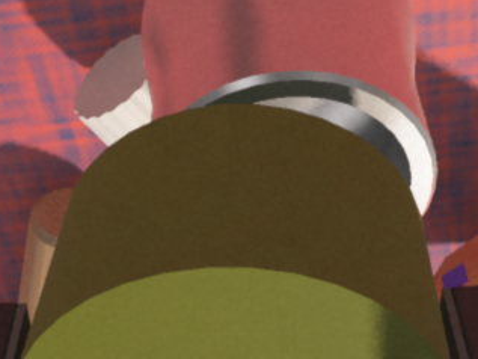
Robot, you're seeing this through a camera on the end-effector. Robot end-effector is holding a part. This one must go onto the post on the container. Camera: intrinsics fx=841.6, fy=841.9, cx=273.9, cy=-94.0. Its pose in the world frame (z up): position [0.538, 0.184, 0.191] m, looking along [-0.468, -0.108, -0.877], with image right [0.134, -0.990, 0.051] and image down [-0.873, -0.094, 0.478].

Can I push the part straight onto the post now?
Not yet. Tilt the part's back end 3 deg right and 3 deg away from the camera, pivoting on its leading end. Shift the part 6 mm right. Then push it straight on.

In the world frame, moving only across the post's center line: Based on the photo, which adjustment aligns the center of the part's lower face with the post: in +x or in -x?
+x

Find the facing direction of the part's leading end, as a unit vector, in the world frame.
[-0.05, -0.06, -1.00]

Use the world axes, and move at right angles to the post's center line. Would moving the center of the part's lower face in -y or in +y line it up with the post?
-y

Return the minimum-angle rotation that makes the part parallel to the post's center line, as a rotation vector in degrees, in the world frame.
[4, -3, 0]

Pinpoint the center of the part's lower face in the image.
[243, 246]

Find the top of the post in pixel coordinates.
[292, 190]

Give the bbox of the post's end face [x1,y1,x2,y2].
[150, 80, 431, 283]

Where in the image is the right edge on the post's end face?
[432, 180]

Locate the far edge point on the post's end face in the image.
[295, 283]

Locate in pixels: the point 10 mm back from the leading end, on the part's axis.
[240, 317]

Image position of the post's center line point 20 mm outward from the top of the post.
[304, 330]

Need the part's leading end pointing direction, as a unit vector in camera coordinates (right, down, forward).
[0.01, -0.43, 0.90]

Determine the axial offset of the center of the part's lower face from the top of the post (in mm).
9 mm

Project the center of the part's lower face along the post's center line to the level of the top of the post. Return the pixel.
[242, 191]

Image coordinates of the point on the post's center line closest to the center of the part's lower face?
[296, 244]
